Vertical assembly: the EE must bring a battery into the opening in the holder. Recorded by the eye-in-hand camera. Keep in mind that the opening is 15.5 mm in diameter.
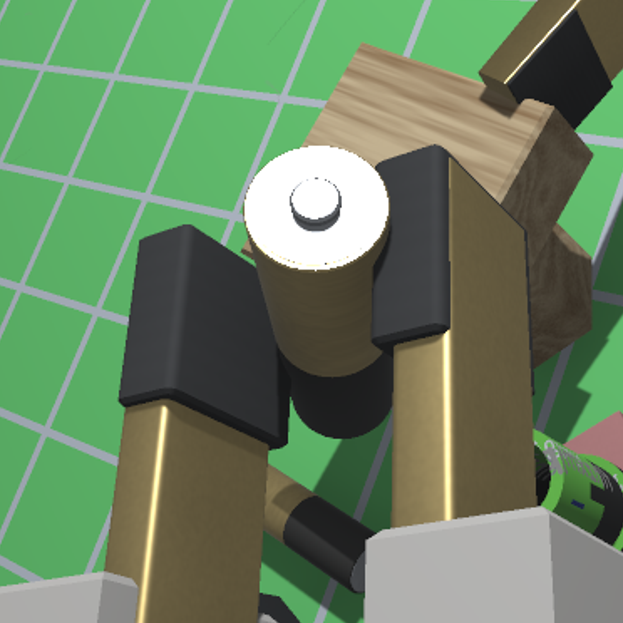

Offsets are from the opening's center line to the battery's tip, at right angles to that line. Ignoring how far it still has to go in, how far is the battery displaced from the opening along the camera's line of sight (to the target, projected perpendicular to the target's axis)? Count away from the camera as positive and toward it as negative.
-4.2 mm
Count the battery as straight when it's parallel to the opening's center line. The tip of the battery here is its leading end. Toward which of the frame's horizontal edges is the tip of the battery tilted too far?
Toward the bottom edge
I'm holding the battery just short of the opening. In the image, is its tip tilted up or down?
Down
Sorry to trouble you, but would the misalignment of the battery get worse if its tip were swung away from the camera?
Yes
